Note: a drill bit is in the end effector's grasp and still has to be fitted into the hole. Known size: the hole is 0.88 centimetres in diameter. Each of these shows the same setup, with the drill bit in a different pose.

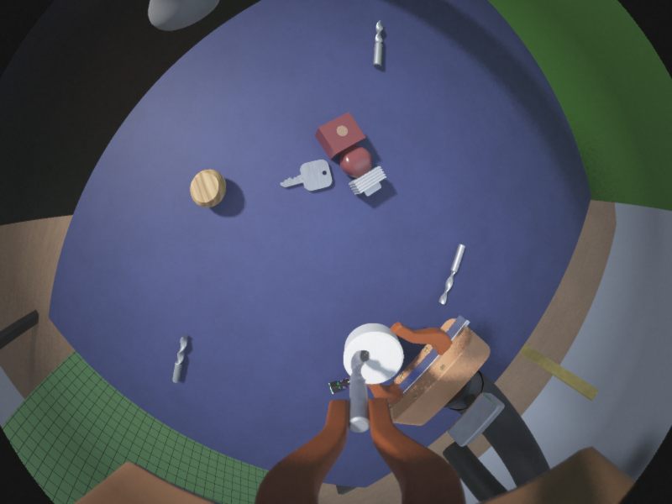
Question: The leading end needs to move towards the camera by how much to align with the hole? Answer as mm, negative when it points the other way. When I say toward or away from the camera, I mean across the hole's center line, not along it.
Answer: -2

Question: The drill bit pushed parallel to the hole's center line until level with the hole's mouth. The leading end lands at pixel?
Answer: (357, 353)

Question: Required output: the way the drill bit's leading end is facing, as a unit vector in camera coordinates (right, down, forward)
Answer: [0.07, 0.03, 1.00]

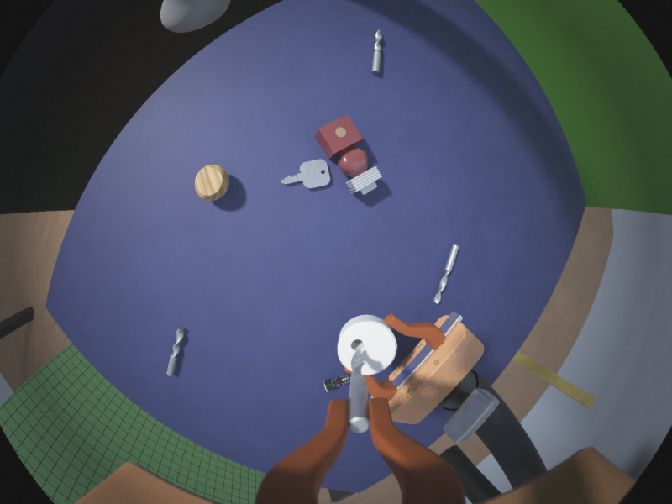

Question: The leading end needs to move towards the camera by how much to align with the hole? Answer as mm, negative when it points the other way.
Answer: 4

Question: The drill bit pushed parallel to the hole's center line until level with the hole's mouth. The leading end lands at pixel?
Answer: (357, 350)

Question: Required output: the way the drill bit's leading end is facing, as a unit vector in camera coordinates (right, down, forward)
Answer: [0.08, 0.02, 1.00]

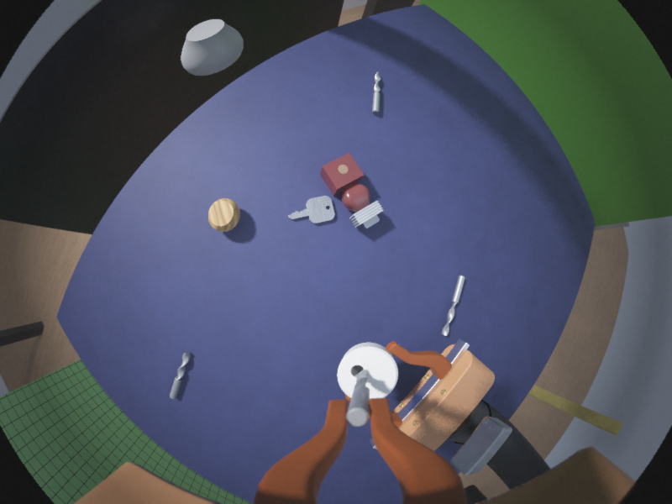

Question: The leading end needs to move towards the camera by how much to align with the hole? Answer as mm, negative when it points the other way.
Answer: 1

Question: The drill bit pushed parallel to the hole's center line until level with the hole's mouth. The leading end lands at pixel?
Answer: (364, 374)

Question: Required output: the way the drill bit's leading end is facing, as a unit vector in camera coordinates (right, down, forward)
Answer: [0.15, 0.28, 0.95]

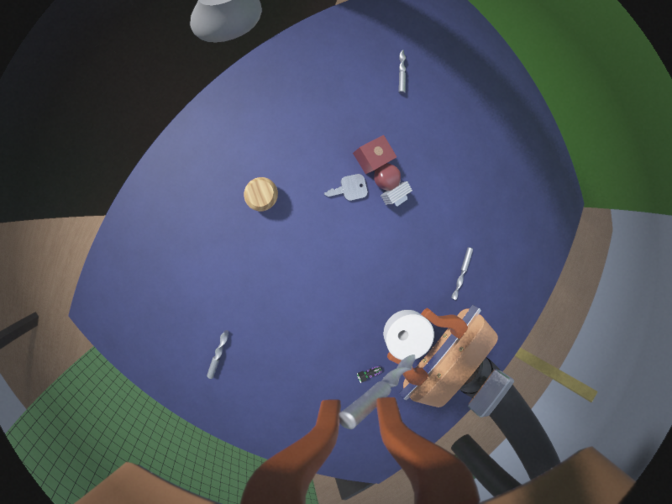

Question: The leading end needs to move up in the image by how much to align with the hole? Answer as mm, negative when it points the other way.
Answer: 1

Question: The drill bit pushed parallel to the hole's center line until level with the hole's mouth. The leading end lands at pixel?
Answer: (398, 336)

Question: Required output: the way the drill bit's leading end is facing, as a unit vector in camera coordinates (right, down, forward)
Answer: [0.61, 0.03, 0.79]

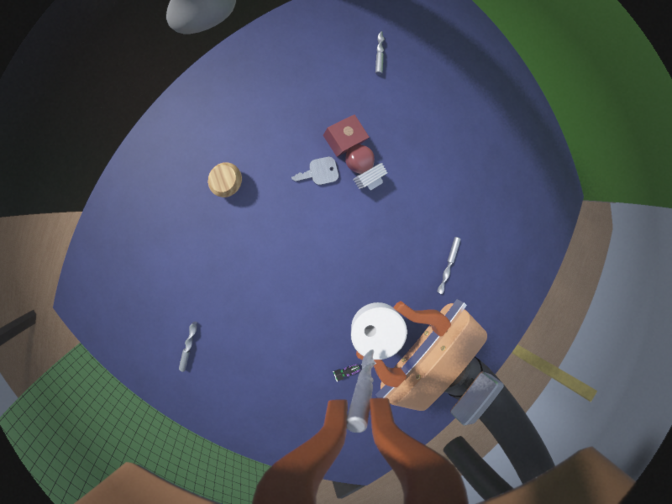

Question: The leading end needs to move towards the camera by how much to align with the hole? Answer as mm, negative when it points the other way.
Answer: 9

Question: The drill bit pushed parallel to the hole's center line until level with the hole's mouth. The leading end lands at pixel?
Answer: (368, 343)

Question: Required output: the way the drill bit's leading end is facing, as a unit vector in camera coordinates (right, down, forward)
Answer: [0.21, 0.02, 0.98]

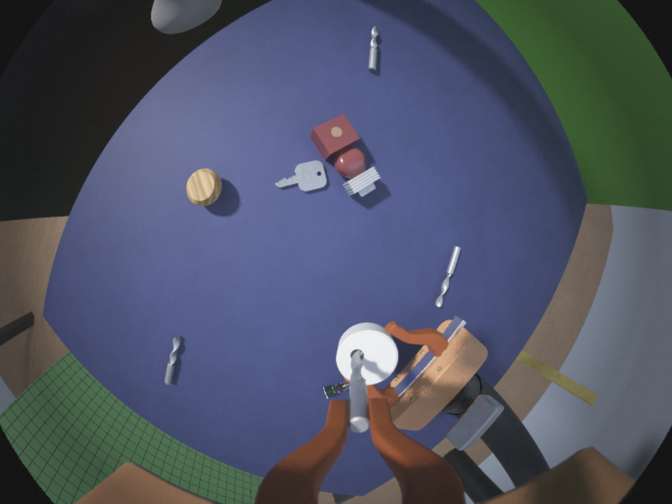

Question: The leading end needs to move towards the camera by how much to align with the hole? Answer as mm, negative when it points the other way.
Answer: 0

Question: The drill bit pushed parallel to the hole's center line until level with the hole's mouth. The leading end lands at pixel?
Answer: (357, 355)

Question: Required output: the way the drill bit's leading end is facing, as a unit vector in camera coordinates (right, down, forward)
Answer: [0.07, 0.03, 1.00]

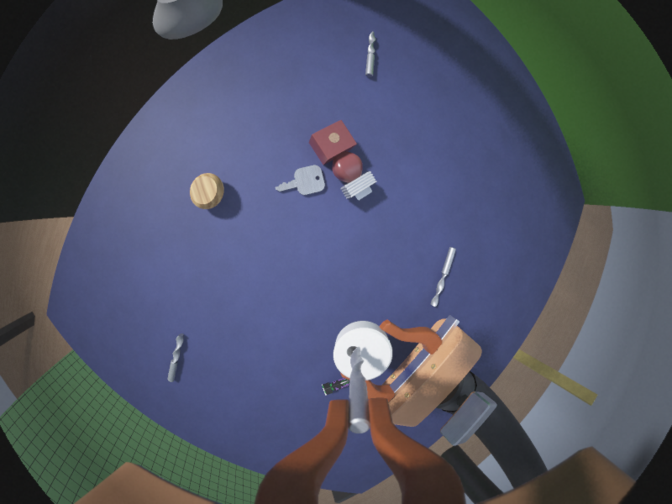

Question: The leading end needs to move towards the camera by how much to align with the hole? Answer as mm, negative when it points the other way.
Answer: -3

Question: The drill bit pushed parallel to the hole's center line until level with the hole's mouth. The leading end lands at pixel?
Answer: (356, 347)

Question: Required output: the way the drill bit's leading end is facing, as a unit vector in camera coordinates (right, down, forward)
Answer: [0.07, -0.02, 1.00]

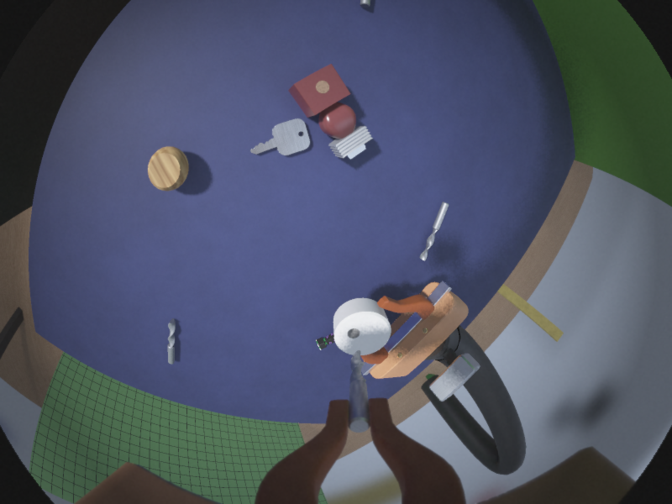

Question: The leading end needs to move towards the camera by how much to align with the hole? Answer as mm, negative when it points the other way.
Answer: 5

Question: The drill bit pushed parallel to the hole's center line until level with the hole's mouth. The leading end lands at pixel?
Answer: (354, 338)

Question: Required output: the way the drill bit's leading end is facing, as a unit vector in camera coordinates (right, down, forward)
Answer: [0.07, 0.03, 1.00]
